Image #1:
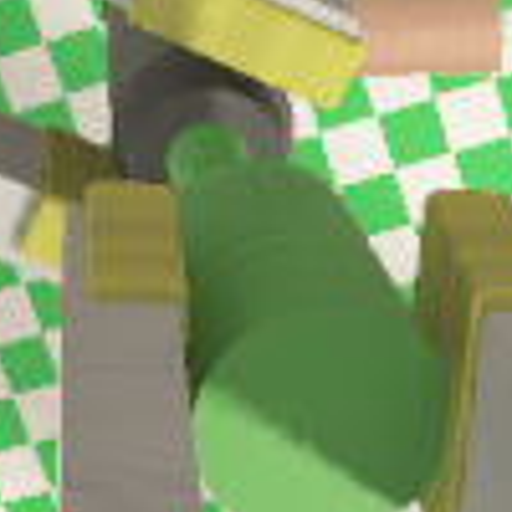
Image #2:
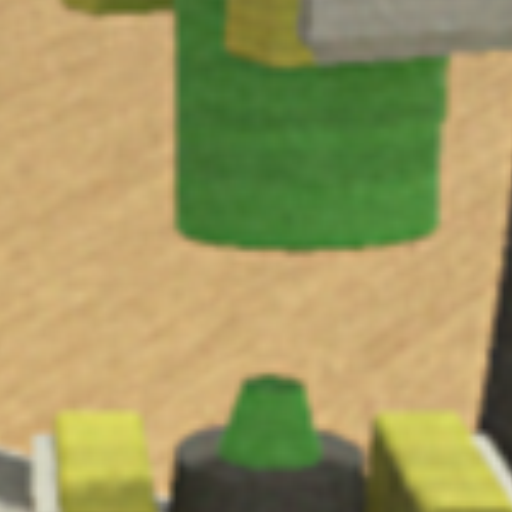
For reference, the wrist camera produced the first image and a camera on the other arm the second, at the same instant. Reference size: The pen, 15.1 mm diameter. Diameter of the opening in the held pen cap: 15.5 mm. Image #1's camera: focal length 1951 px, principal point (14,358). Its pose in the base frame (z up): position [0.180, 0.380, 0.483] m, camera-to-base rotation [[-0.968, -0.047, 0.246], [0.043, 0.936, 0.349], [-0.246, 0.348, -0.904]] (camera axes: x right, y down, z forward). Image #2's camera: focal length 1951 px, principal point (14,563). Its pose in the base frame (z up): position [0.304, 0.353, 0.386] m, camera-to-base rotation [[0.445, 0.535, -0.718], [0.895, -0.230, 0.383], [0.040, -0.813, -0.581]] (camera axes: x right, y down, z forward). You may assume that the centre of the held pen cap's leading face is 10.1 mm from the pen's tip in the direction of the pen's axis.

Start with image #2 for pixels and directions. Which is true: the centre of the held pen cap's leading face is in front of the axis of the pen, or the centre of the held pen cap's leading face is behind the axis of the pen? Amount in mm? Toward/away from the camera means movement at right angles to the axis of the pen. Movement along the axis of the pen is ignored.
4.4 mm behind
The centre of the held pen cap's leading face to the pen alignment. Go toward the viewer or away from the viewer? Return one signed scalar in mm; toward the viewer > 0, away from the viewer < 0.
4.4
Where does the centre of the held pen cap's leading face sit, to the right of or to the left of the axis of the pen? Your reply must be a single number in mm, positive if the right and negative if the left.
1.7
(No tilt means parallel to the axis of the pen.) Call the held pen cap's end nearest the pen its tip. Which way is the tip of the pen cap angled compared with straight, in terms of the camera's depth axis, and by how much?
Toward the camera, 4°
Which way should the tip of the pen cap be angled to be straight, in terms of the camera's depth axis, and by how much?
Away from the camera, 4°
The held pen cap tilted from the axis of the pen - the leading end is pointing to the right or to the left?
Right
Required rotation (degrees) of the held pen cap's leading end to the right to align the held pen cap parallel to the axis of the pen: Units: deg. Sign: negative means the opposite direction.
-2
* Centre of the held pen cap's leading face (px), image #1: (250,261)
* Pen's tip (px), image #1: (211,180)
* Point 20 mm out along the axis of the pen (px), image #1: (228,262)
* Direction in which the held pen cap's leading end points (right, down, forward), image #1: [-0.05, -0.41, 0.91]
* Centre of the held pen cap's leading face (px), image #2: (305,230)
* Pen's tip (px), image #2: (273,383)
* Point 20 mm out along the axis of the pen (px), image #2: (288,98)
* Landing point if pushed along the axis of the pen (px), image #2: (298,367)
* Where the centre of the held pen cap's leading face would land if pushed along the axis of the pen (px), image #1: (241,220)
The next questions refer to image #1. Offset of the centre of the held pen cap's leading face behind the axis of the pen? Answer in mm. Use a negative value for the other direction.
4.3
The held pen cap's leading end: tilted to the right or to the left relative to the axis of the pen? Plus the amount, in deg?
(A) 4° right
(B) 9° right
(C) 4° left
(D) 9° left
C
